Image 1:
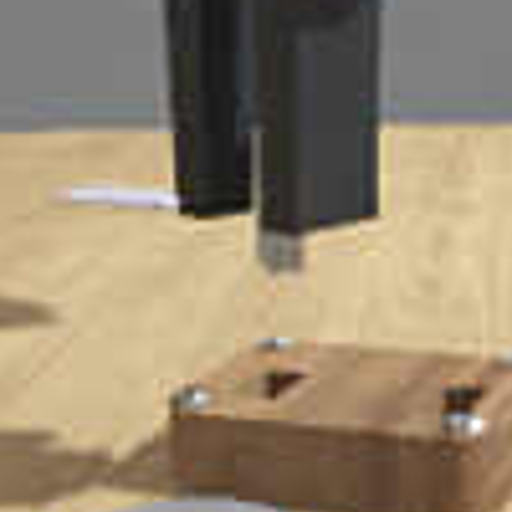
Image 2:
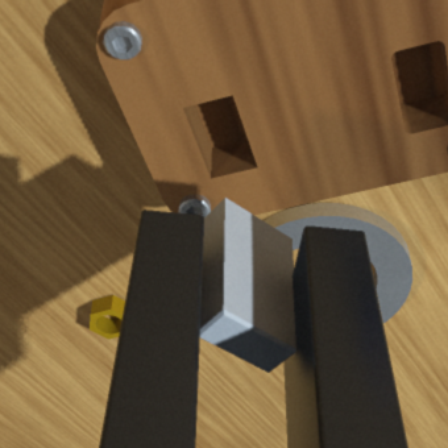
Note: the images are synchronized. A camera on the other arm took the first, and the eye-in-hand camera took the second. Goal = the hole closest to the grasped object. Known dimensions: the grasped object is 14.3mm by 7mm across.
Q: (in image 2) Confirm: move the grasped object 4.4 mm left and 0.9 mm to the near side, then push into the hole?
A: No. Roll the grasped object 35° clockwise, as seen from its tail end. Then make that move, and push it straight in.

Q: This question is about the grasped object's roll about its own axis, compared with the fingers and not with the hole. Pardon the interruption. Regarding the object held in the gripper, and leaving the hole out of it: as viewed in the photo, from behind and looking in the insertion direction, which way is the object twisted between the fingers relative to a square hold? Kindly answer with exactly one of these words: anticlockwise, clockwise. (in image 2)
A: clockwise

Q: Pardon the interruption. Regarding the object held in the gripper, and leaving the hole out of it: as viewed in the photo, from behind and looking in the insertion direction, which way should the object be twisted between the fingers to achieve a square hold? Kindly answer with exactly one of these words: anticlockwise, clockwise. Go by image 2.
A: anticlockwise
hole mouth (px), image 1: [270, 383]
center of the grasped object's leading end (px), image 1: [280, 266]
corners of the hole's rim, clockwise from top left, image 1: [229, 394], [266, 369], [308, 373], [274, 399]
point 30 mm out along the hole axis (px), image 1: [265, 231]
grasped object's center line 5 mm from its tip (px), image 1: [279, 241]
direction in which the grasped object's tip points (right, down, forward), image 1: [0.03, 1.00, 0.06]
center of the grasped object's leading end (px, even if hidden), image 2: [246, 229]
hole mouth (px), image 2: [221, 138]
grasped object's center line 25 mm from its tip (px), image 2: [247, 341]
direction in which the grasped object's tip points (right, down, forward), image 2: [0.00, -0.74, 0.68]
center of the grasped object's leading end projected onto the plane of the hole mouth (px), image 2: [245, 143]
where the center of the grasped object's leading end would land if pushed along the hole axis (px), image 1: [284, 389]
